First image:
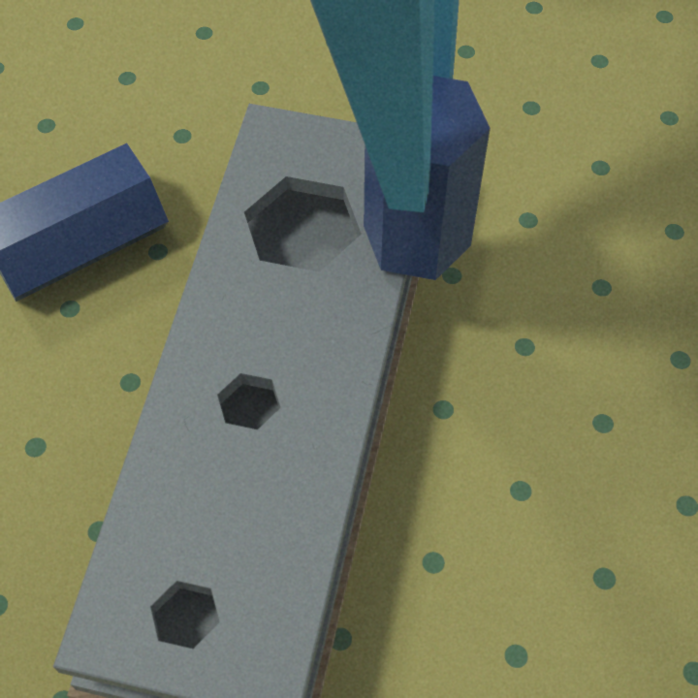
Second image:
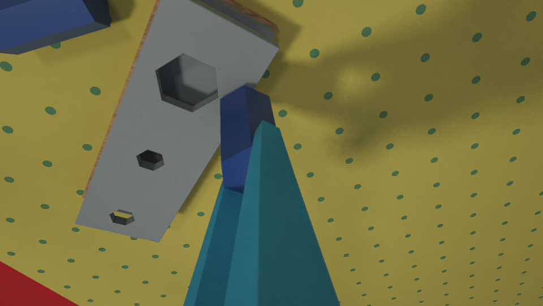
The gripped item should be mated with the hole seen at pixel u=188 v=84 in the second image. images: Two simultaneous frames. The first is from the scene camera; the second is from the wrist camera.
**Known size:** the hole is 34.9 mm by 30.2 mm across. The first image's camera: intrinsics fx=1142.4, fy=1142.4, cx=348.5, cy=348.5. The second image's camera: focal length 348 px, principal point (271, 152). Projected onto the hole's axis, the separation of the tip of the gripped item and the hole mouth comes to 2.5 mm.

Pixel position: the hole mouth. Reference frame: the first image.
(302, 223)

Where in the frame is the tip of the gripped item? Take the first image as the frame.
(417, 236)

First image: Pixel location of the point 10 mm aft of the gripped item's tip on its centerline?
(418, 215)

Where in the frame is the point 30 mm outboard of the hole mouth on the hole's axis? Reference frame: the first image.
(297, 157)

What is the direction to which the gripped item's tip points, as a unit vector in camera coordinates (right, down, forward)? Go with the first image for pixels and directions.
[0.00, 0.48, 0.88]

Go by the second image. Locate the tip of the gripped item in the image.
(245, 109)

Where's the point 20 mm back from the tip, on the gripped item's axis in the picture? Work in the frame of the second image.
(247, 131)

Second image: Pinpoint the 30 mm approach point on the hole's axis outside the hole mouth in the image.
(184, 117)

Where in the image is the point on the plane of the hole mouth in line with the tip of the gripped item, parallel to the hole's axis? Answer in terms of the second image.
(245, 107)

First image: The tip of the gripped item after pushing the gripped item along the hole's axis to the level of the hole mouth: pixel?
(416, 240)

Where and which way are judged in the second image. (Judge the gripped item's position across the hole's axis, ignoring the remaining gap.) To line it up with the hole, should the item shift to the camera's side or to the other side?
the camera's side

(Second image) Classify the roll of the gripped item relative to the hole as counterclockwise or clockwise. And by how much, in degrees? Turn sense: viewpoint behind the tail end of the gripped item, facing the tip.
Counterclockwise, 1 degree

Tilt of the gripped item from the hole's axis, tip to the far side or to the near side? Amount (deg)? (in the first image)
0 degrees
